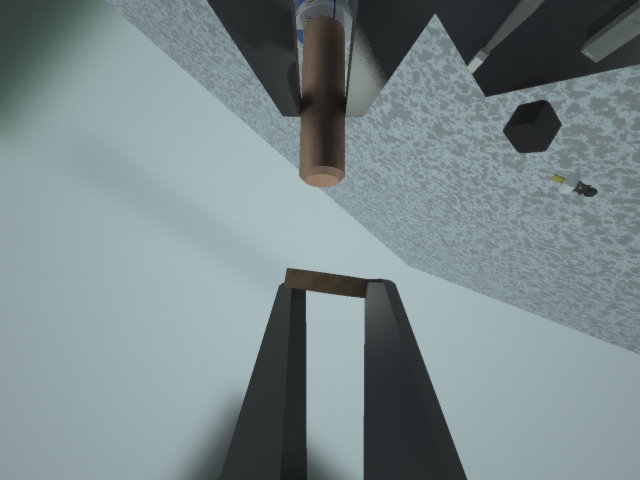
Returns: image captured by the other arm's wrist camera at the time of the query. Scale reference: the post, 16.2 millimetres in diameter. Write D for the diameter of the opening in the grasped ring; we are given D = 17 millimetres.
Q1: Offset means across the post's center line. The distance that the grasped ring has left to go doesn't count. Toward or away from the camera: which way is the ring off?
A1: Away from the camera
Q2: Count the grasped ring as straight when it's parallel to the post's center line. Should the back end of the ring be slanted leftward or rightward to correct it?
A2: It should be slanted rightward.
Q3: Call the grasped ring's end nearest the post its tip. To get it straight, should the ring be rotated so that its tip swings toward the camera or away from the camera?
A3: Away from the camera
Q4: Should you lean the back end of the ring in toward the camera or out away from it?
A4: toward
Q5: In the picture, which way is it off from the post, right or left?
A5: right
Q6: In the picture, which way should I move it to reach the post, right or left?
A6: left
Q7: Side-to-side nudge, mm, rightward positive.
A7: -3.2 mm
